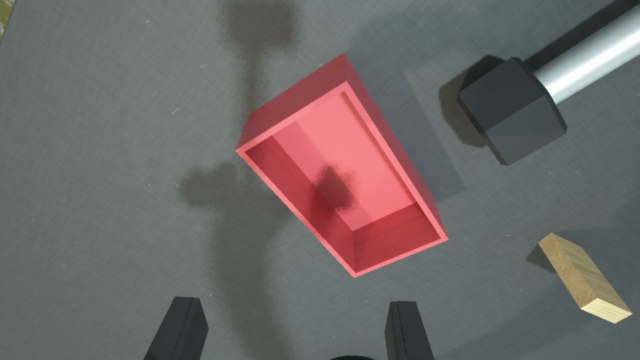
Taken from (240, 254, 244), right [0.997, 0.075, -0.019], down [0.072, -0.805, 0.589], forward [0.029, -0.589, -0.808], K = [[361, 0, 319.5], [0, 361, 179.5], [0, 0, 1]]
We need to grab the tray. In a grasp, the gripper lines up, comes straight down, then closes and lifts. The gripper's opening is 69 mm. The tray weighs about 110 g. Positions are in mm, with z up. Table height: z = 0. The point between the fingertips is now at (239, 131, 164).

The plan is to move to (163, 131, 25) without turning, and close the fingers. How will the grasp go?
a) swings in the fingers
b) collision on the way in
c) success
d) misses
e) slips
b

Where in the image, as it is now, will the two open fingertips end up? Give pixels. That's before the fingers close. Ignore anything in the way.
(150, 127) and (250, 128)

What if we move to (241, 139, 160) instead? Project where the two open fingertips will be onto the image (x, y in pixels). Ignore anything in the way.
(213, 292) and (396, 296)

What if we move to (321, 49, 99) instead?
(370, 308) and (474, 310)

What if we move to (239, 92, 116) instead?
(236, 277) and (362, 280)
